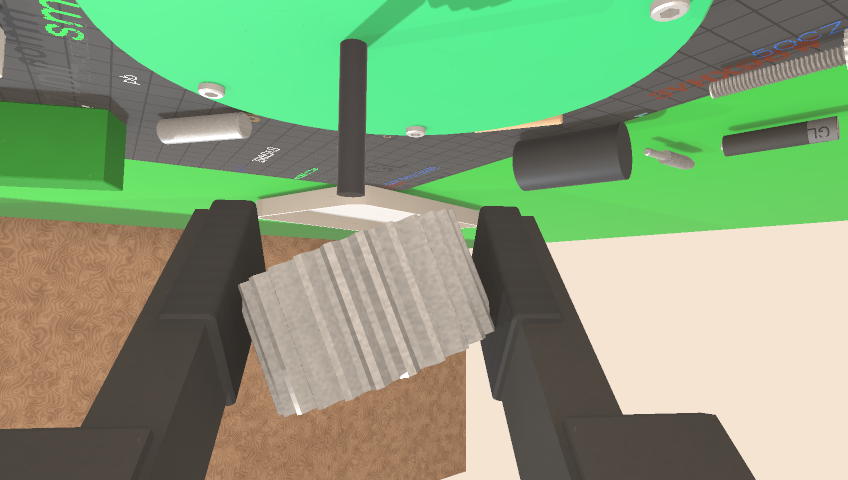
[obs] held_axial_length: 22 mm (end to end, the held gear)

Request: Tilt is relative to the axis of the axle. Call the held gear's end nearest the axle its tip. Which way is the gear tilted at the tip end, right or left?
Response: Left
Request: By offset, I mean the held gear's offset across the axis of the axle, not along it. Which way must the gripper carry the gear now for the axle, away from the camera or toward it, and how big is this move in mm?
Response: Away from the camera, 10.8 mm.
